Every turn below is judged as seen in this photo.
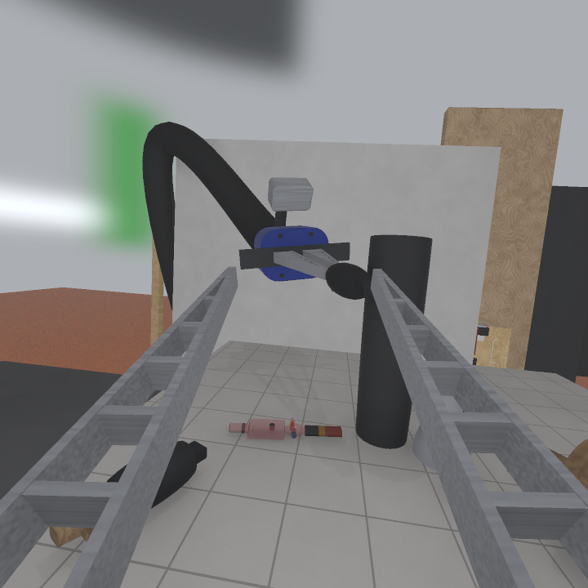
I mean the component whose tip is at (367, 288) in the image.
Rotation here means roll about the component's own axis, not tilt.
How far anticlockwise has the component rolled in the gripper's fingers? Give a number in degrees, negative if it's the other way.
9.9
